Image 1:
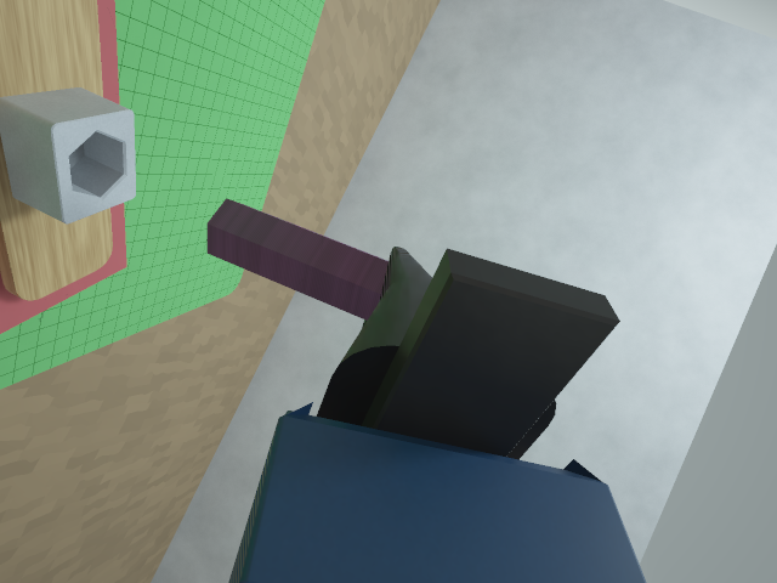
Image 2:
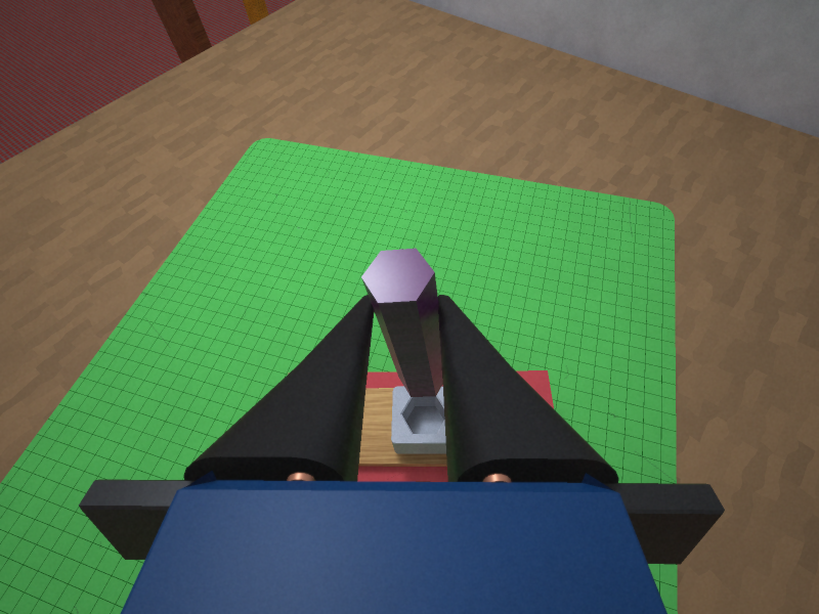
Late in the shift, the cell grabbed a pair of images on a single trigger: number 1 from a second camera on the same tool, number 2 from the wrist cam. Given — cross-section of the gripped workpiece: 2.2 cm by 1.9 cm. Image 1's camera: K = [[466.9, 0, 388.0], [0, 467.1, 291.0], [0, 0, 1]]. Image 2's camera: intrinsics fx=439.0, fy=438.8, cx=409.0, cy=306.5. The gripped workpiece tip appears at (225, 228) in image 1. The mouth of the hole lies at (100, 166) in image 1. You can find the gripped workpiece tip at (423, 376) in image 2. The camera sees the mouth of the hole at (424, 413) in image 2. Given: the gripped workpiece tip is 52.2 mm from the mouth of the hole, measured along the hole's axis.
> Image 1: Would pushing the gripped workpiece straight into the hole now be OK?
No. Tilt the gripped workpiece's back end 3° toward the bottom of the picture and 3° further from the camera, pivoting on its tip. Then guide it straight in.
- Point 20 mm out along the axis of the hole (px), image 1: (147, 189)
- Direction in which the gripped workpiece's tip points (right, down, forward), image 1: [-0.91, -0.37, 0.18]
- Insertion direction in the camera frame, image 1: [-0.90, -0.42, 0.14]
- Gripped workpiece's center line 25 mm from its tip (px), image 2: (417, 352)
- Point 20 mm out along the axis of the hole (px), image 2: (423, 401)
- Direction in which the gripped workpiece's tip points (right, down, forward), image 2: [0.12, 0.52, 0.85]
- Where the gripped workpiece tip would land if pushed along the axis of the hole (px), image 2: (425, 414)
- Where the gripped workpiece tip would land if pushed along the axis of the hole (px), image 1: (99, 167)
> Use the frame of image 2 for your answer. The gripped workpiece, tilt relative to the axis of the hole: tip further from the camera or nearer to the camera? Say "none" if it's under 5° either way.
none
